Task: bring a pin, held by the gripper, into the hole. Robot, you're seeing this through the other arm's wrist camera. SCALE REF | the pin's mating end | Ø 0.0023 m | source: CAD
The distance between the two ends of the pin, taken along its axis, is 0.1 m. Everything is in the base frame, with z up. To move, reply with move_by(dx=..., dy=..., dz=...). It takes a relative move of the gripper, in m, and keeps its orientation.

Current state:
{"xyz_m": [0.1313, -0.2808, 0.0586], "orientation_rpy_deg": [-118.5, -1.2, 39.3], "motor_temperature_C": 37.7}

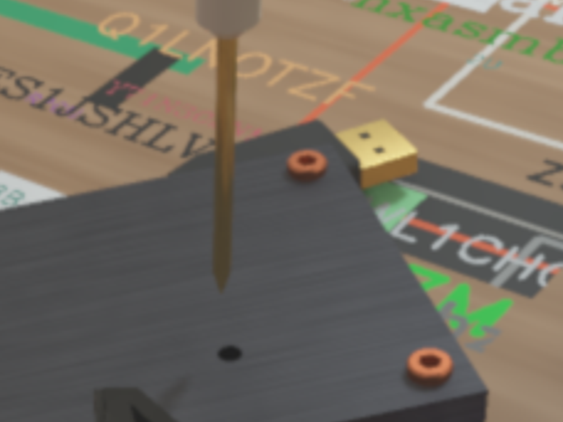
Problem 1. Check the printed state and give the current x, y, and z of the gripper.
[0.1313, -0.2808, 0.0586]
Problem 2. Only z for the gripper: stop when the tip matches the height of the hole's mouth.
move_by(dx=0.0000, dy=0.0000, dz=-0.0082)
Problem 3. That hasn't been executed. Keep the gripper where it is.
move_by(dx=0.0000, dy=0.0000, dz=0.0000)
